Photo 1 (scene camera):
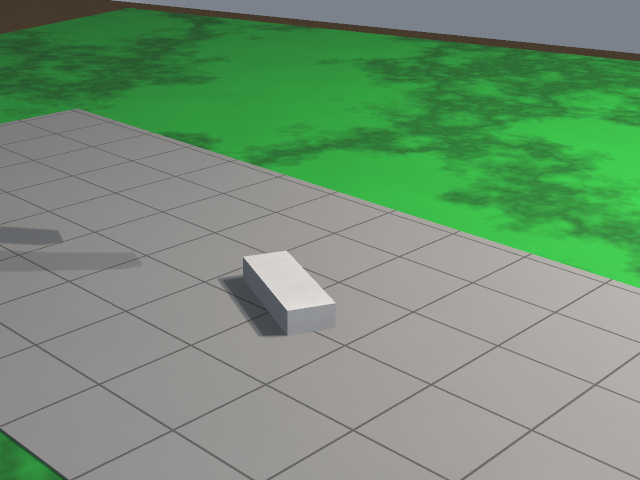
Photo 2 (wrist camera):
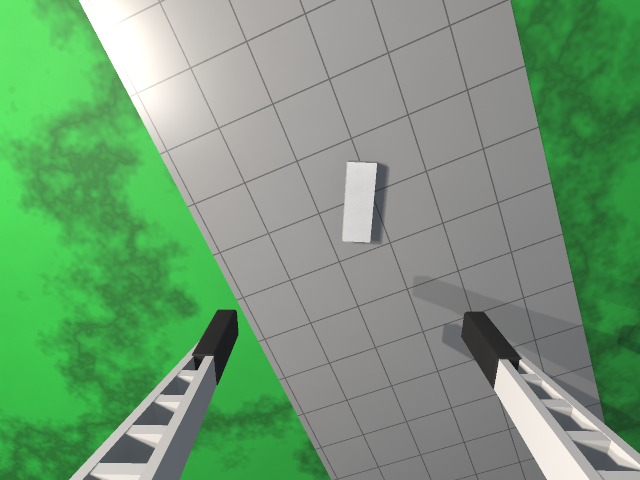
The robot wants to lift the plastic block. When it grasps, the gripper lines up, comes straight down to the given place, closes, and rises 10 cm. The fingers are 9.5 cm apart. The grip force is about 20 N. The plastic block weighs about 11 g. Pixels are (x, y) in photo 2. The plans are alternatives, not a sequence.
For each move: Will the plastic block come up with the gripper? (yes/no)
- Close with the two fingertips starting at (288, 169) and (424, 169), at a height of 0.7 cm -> yes
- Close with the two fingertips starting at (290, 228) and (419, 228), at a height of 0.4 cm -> yes
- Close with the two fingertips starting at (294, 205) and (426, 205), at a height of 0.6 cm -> yes
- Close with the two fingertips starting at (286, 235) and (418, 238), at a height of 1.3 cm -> no
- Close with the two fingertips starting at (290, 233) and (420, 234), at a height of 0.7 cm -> yes
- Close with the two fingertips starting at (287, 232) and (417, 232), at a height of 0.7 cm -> yes
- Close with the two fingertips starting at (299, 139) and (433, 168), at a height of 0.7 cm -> no
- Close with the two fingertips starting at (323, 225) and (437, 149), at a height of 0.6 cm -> yes
